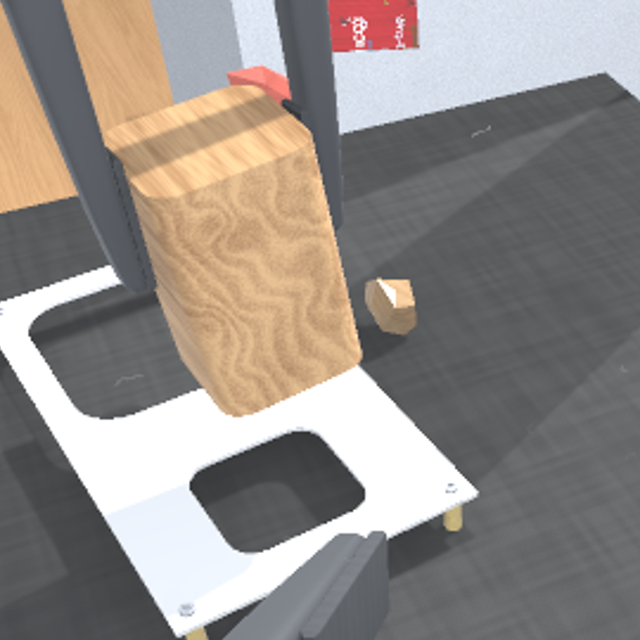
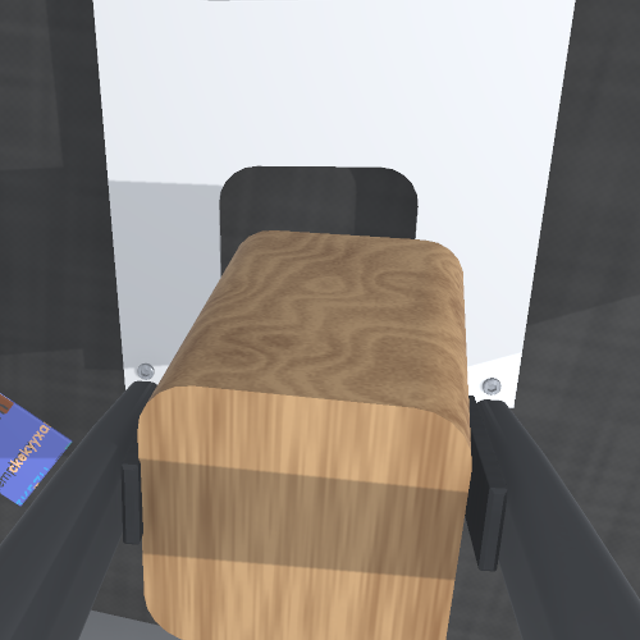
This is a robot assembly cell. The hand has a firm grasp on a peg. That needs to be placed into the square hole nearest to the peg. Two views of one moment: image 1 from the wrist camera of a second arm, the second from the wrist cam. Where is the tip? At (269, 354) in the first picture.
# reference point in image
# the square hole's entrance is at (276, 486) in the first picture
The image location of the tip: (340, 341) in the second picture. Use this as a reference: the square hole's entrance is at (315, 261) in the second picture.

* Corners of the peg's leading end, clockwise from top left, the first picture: (172, 347), (304, 291), (371, 360), (230, 424)
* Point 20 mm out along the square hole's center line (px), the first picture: (265, 433)
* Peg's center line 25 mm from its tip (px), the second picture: (324, 407)
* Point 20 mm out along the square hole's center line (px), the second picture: (310, 298)
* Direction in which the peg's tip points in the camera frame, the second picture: [0.23, -0.46, 0.86]
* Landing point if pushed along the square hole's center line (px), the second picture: (345, 254)
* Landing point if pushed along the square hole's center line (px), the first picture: (294, 474)

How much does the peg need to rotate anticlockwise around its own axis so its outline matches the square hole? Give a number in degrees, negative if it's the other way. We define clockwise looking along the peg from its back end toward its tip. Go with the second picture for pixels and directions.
1

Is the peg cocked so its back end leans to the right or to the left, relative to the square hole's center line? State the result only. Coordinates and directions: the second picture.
Left

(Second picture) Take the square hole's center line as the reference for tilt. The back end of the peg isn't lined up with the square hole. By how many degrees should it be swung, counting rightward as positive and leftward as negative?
+4°

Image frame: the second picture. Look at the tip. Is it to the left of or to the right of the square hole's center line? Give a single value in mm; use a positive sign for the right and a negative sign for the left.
6.3

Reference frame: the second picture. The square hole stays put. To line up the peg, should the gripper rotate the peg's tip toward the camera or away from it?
Rotate the tip 2° toward the camera.

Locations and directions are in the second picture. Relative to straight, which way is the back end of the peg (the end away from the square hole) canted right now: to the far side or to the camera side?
Camera side

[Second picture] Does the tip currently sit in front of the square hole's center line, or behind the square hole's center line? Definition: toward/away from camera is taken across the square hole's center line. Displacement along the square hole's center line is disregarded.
In front

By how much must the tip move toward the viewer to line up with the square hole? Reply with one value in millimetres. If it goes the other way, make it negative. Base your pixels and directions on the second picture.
-2.2
